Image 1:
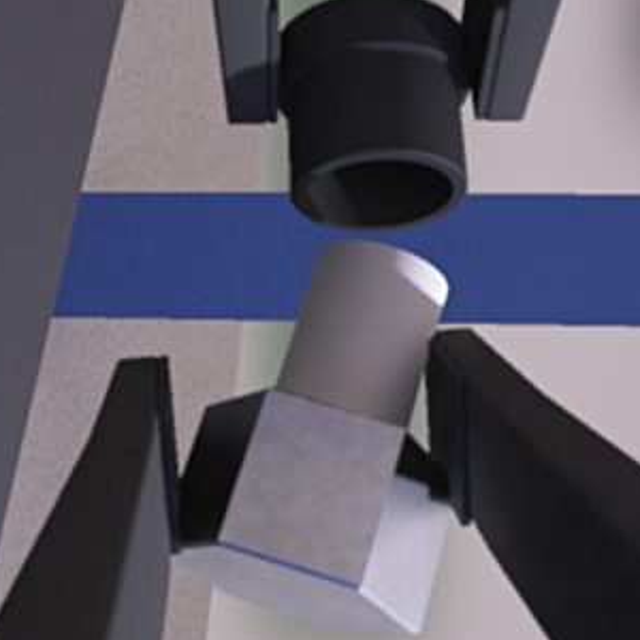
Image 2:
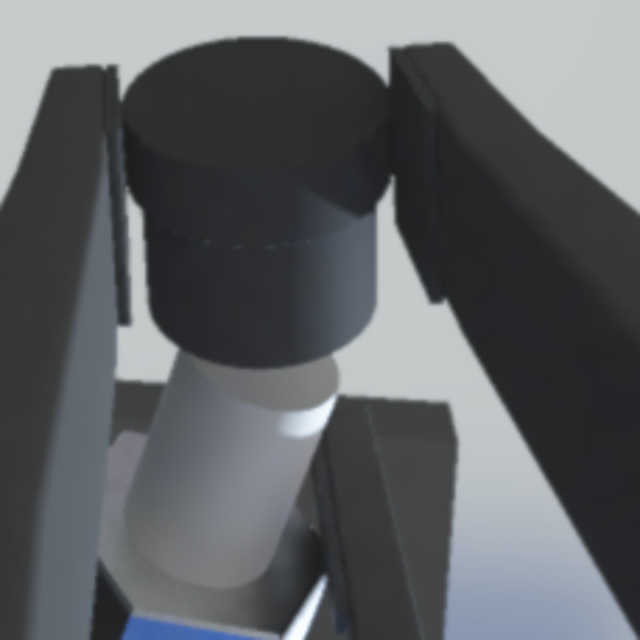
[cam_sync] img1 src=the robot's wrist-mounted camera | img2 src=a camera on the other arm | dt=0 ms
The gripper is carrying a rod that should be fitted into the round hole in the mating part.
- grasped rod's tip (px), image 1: (381, 273)
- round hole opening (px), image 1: (378, 195)
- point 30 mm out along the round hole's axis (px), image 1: (393, 407)
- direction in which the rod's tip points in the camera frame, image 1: [0.30, -0.85, 0.42]
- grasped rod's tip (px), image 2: (262, 355)
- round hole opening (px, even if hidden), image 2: (262, 298)
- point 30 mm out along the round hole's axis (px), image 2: (268, 522)
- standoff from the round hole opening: 10.1 mm
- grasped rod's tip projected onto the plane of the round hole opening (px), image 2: (259, 278)
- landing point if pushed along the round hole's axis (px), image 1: (377, 206)
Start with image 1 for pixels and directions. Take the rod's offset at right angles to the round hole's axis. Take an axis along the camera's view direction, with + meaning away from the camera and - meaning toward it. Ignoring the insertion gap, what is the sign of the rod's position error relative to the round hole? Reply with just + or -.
+
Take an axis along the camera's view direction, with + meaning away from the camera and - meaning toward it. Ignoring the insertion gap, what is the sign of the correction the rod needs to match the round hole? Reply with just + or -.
-
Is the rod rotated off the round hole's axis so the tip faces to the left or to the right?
right
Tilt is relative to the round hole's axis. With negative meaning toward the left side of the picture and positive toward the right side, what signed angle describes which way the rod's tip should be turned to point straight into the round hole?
-19°
